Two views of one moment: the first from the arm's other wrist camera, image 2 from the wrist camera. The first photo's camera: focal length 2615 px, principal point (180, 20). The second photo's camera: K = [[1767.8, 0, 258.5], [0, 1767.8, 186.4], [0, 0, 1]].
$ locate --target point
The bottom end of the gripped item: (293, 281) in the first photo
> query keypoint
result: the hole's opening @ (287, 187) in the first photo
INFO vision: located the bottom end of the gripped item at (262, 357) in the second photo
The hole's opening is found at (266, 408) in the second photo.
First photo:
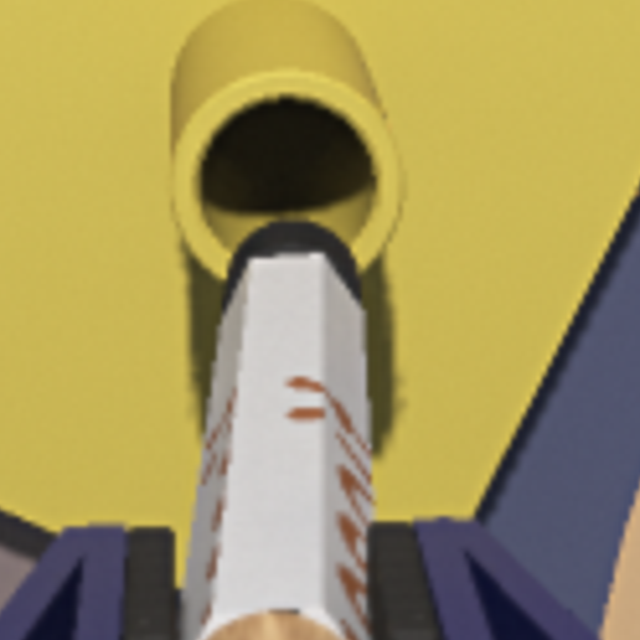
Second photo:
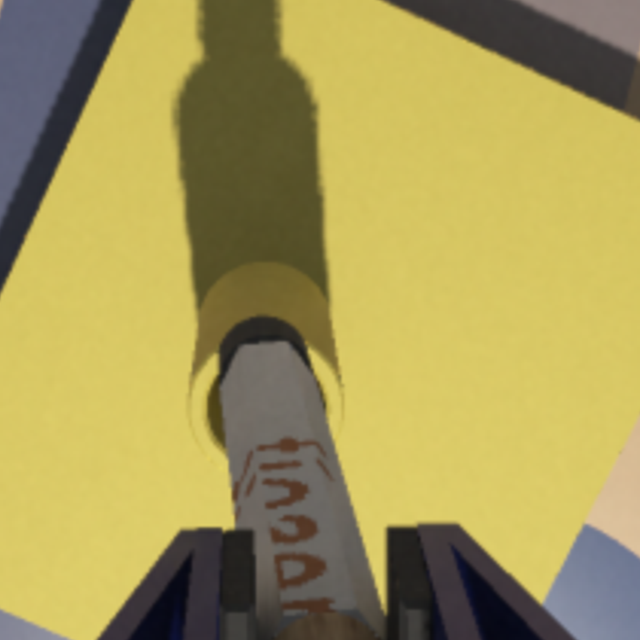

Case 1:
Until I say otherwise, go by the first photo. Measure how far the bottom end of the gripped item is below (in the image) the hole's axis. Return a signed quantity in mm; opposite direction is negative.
6.9
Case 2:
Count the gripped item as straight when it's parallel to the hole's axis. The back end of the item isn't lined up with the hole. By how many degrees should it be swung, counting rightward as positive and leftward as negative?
+3°
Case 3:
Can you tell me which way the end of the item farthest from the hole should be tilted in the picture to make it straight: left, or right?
Right
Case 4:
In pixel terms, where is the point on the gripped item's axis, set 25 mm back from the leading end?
(289, 371)
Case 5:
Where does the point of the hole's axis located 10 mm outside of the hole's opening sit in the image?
(292, 218)
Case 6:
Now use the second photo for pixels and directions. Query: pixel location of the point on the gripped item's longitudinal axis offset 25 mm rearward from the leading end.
(276, 425)
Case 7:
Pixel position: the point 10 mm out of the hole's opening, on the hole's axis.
(266, 434)
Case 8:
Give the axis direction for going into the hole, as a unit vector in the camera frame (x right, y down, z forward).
[0.00, -0.17, 0.99]
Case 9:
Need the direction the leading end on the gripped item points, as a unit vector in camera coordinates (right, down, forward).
[-0.05, -0.18, 0.98]
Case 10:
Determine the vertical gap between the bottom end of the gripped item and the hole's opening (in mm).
2.5
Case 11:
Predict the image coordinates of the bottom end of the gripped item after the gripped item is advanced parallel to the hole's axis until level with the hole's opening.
(262, 351)
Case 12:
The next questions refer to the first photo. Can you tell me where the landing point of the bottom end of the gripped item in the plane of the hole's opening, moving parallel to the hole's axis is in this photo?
(292, 273)
